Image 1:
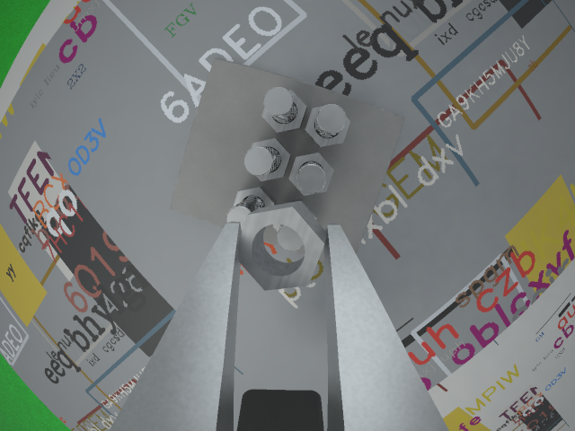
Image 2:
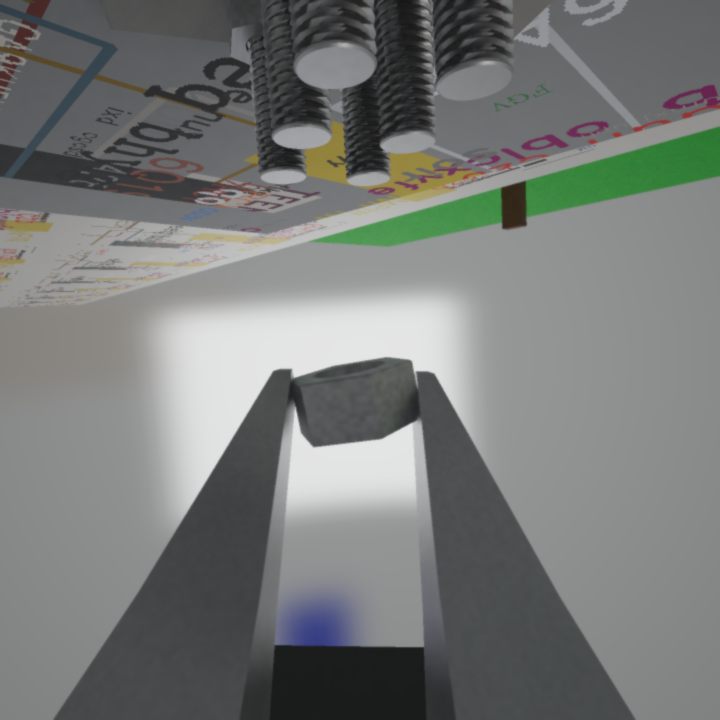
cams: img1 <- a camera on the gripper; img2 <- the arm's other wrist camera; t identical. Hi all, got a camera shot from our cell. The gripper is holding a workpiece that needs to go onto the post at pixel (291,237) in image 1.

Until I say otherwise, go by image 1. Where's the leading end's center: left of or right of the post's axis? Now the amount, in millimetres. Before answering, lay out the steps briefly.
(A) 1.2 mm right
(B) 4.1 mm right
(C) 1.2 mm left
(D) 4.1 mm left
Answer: Leading end at [286, 239], post at [291, 237]
Gap along the axis ≈ 36.0 mm
Pushed straight on, it lands at [294, 211]
Its miss has a component of 3.5 px right
Scale that way ≈ 3.01 px/mm
Offset = 3.5 / 3.01 = 1.2 mm
Final answer: A
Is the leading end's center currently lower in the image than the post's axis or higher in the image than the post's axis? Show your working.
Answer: Leading end at [286, 239], post at [291, 237]
Gap along the axis ≈ 36.0 mm
Pushed straight on, it lands at [294, 211]
Its miss has a component of 26.8 px up in the image
Scale that way ≈ 2.94 px/mm
Offset = 26.8 / 2.94 = 9.1 mm
Final answer: higher
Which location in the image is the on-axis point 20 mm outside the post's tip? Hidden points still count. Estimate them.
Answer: [286, 256]
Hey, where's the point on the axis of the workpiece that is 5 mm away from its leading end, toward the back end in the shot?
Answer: [281, 245]
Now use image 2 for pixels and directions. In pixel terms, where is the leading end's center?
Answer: [348, 369]
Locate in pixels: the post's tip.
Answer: [335, 69]
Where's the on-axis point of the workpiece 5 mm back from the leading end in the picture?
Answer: [355, 402]
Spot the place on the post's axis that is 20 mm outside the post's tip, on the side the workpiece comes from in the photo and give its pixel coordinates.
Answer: [347, 246]
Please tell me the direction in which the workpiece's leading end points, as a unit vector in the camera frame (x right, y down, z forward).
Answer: [-0.19, -0.98, -0.11]
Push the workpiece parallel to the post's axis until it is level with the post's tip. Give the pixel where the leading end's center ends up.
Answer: [331, 106]
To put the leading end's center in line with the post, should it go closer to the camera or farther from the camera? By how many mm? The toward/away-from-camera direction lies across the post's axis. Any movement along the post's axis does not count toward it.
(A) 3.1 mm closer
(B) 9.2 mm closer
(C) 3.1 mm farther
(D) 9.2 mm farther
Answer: B
